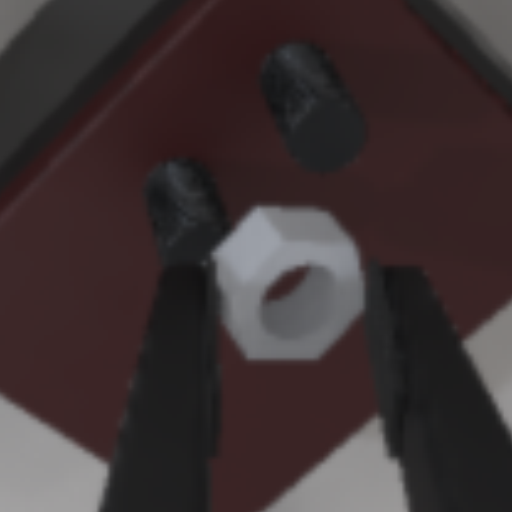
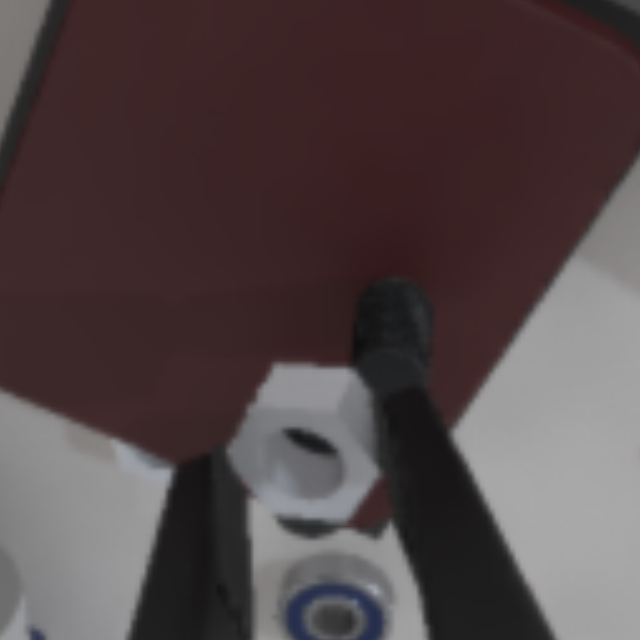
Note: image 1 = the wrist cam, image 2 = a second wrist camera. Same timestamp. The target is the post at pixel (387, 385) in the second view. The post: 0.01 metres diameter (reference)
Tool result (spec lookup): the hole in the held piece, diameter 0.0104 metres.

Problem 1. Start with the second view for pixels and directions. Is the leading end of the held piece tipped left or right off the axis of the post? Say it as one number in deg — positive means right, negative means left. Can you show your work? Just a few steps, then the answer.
Leading end at (320, 420)
10 mm back along its center line: (298, 473)
If it were straight, that would be at (313, 470)
The difference has a component of 15.0 px left
At about 8.83 px/mm, that's 15.0 / 8.83 = 1.7 mm
Its back end leans asin(1.7 / 10) = 10° that way, so its leading end points right
Final answer: 10

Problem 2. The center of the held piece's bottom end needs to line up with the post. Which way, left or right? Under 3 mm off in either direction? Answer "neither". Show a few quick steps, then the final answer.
Leading end at (320, 420), post at (387, 385)
Gap along the axis ≈ 3.4 mm
Pushed straight on, it lands at (322, 404)
Its miss has a component of 63.0 px left
Scale that way ≈ 8.41 px/mm
Offset = 63.0 / 8.41 = 7.5 mm
Final answer: right

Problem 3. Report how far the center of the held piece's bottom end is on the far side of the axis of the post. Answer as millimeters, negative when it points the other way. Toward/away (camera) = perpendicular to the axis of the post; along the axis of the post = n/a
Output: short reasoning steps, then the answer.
The second view: leading end at (320, 420), post at (387, 385)
The first view: leading end at (272, 265), post at (200, 259)
Let g be the gap along the axis, d the offset away from the second view's camera, and s the offset to the right in the second view
s ≈ -7.5 mm
In the second view it looks 4.7 mm out along the axis: 0.55 g + 0.84 d + 0.03 s = 4.7
In the first view it looks 3.4 mm out along the axis: 0.55 g - 0.66 d - 0.52 s = 3.4
Solving: g = 3.4 mm, d = 3.6 mm
Final answer: 3.6
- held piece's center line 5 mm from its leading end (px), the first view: (288, 287)
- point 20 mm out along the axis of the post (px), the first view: (229, 352)
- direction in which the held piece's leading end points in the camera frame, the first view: [-0.33, -0.55, 0.77]
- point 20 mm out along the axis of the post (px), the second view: (380, 487)
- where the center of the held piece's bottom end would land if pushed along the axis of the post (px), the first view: (267, 251)
